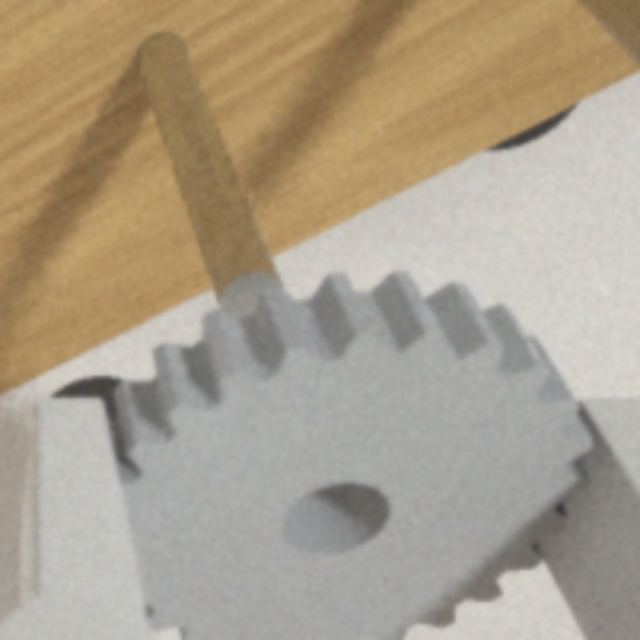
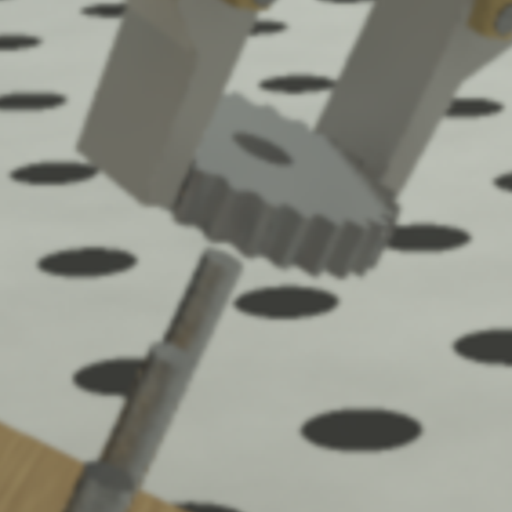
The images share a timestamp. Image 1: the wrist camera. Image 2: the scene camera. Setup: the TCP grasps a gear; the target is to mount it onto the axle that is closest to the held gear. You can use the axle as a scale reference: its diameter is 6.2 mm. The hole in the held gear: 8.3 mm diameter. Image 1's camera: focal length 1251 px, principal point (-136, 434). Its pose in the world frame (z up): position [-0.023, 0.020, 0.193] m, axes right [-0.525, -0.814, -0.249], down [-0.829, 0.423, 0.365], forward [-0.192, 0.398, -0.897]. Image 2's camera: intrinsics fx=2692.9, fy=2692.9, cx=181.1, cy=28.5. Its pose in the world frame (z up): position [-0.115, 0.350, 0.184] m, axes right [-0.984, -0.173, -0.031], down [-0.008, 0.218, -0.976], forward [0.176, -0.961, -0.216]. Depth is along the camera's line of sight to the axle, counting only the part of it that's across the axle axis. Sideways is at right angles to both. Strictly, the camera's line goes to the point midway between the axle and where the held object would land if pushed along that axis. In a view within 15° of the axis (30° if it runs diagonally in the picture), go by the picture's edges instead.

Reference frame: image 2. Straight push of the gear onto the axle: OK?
Yes. It's lined up and straight, so guide it straight on.
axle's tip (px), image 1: (251, 298)
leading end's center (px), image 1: (312, 455)
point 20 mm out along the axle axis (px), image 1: (305, 442)
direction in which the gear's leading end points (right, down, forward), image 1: [0.00, -0.69, 0.73]
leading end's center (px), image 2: (239, 199)
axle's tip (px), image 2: (173, 355)
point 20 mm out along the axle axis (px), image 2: (236, 218)
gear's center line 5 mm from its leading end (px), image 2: (255, 164)
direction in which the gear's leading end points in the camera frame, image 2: [-0.39, 0.88, 0.27]
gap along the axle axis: 22.4 mm
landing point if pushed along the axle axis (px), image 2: (168, 352)
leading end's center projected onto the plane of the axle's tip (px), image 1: (251, 292)
